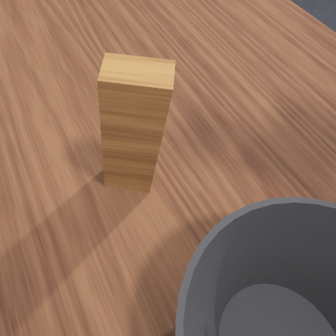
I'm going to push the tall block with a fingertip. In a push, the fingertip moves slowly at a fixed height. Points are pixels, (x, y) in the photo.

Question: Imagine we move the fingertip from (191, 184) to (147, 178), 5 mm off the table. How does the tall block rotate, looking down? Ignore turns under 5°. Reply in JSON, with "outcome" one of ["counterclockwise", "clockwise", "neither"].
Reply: {"outcome": "neither"}
